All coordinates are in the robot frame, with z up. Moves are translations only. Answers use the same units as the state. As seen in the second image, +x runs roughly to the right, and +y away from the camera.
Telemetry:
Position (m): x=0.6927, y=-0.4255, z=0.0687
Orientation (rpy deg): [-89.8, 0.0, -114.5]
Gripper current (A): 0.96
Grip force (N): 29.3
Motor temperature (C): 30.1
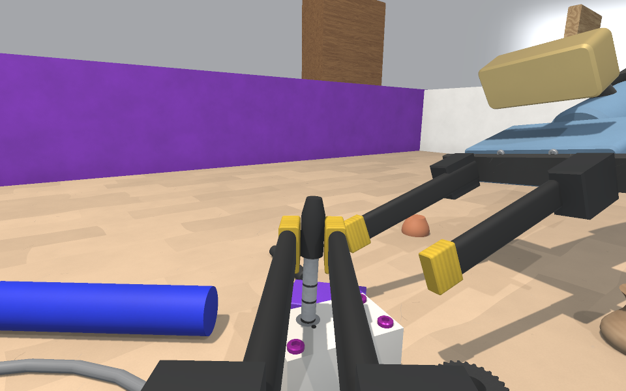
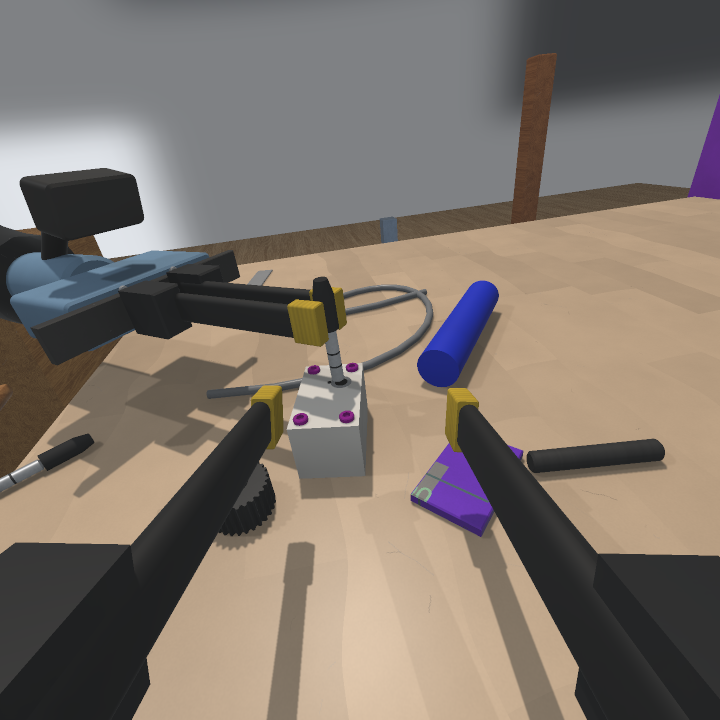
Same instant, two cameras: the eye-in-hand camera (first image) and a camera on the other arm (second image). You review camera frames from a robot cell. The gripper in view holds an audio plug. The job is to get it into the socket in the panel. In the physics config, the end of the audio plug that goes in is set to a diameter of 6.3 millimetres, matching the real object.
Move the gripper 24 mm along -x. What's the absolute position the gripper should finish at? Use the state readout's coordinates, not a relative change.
x=0.6687, y=-0.4255, z=0.0687
